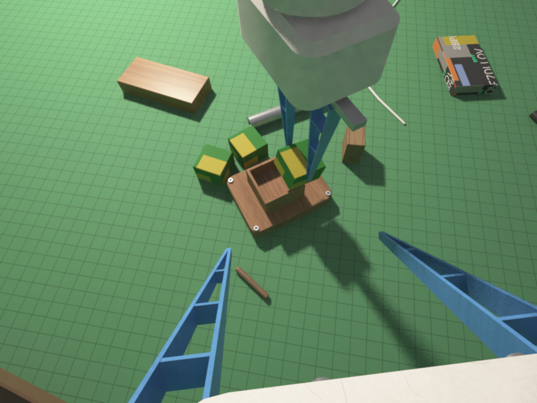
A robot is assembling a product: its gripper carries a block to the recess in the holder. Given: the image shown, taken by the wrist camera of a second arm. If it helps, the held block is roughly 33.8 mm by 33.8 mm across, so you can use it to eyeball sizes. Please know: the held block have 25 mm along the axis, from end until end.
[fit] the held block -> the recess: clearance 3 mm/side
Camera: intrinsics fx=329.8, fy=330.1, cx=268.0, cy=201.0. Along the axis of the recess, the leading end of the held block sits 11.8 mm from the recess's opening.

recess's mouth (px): (275, 177)
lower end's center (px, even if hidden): (296, 170)
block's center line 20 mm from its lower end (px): (300, 160)
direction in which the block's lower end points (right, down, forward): [-0.15, 0.40, 0.90]
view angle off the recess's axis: 31°
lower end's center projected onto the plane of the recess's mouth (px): (295, 176)
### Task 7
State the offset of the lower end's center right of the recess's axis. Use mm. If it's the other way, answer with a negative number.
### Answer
21.0
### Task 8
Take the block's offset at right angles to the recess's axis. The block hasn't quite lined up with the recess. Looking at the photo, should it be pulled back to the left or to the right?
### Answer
It should be pulled back to the left.
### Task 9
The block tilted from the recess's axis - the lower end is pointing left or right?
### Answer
left
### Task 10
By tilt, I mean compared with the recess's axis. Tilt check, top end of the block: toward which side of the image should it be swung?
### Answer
Left
